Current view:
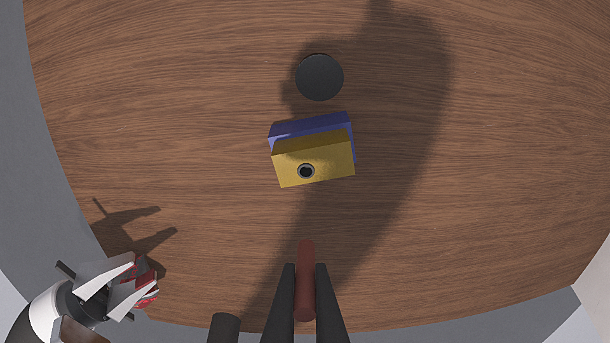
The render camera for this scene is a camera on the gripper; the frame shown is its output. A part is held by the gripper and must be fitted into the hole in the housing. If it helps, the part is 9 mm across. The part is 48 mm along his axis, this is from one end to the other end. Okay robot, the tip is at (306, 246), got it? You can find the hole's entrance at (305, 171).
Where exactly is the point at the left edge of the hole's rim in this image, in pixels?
(299, 171)

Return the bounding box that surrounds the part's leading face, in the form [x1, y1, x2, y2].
[297, 238, 314, 252]

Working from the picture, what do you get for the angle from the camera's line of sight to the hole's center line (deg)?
31 degrees

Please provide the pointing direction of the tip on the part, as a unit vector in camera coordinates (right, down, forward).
[0.02, -0.34, 0.94]

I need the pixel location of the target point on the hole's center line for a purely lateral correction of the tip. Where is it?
(306, 249)

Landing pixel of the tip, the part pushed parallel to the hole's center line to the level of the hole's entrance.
(305, 168)

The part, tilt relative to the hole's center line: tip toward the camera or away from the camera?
Away

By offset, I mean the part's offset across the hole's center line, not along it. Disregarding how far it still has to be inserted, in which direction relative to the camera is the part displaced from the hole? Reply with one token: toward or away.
toward

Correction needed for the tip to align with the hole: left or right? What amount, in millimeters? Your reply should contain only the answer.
0 mm
